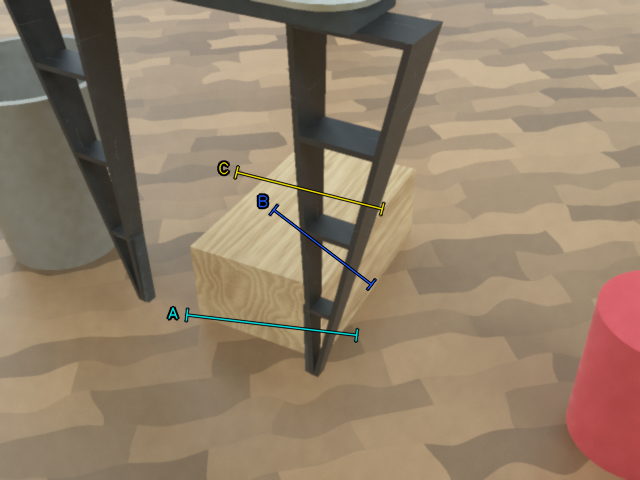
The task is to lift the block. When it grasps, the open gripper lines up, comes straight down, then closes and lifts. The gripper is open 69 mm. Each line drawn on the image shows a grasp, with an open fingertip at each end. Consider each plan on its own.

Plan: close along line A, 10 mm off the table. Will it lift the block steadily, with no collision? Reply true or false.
false

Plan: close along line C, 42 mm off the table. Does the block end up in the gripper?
No.
